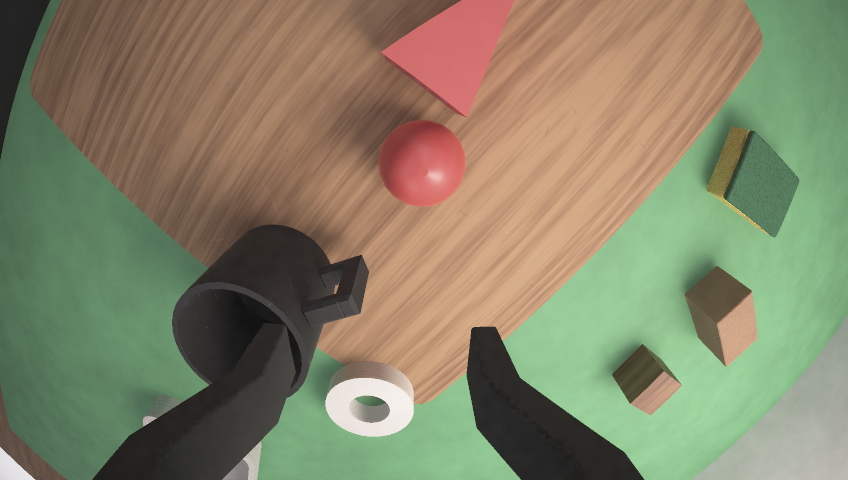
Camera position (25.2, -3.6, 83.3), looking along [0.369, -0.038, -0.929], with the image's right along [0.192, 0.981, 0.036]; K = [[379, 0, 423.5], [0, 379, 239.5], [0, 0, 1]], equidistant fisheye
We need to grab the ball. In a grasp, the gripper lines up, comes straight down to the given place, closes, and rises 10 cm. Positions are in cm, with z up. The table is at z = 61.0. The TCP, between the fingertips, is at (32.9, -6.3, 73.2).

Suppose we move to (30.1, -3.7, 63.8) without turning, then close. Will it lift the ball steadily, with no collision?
Yes

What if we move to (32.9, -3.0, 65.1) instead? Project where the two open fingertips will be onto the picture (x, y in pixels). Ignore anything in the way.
(391, 243) and (507, 244)

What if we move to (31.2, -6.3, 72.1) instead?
(282, 293) and (457, 295)

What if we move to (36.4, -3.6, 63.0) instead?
(397, 284) and (496, 284)

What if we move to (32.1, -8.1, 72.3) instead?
(249, 322) and (413, 327)
